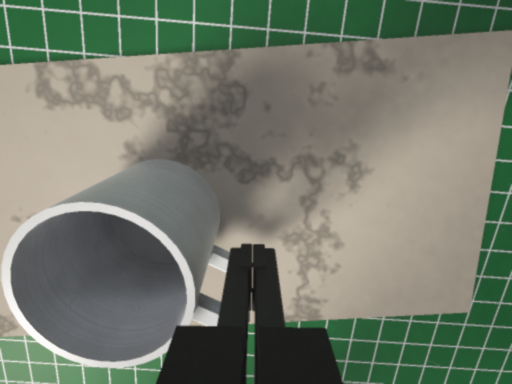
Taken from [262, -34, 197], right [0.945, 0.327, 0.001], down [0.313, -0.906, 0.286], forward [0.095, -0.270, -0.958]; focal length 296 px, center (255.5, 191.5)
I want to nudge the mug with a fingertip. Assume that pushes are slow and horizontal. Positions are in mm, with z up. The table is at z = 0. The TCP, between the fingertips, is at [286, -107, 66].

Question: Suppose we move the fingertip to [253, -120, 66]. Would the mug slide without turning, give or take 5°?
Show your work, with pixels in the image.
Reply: The push goes from [252, 264] to [182, 267].
In the image, it goes mostly left.
The center of mass is at [154, 242]. Projected to the push's height, it's at [136, 267].
The push's line passes through the center of mass.
Pushing left, through the center of mass, slides it with almost no turn.
Answer: Yes
